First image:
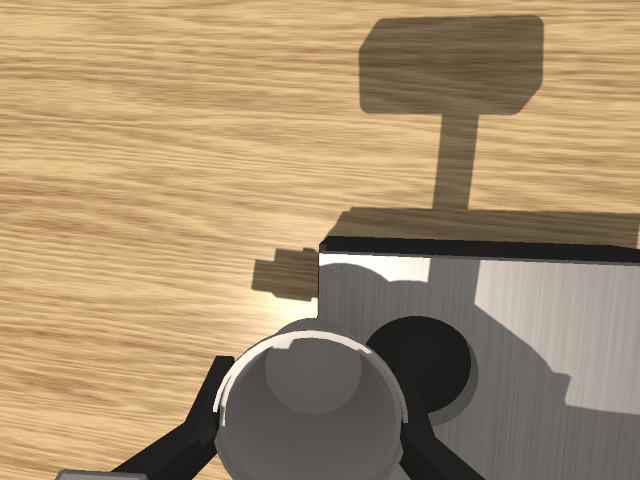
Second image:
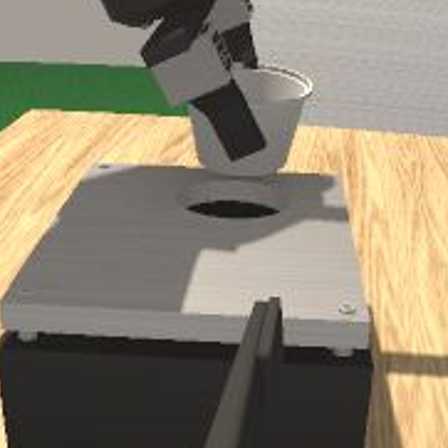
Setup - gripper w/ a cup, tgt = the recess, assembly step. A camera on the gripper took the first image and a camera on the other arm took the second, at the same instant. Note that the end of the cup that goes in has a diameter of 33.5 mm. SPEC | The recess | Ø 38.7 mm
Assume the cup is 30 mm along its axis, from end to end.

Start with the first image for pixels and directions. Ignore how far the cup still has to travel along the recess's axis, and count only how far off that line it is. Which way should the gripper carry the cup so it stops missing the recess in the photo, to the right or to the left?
It should carry it to the right.
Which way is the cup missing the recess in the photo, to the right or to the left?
It's missing it to the left.
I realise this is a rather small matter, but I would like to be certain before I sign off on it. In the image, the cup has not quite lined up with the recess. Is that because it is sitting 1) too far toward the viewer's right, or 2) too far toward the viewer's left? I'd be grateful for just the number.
2
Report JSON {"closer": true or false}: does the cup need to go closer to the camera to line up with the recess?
{"closer": false}
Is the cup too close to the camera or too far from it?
Too close
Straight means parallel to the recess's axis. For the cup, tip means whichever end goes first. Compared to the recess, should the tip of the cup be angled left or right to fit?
Right.
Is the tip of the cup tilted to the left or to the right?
The tip is tilted to the left.
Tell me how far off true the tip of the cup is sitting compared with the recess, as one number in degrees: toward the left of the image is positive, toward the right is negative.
6°
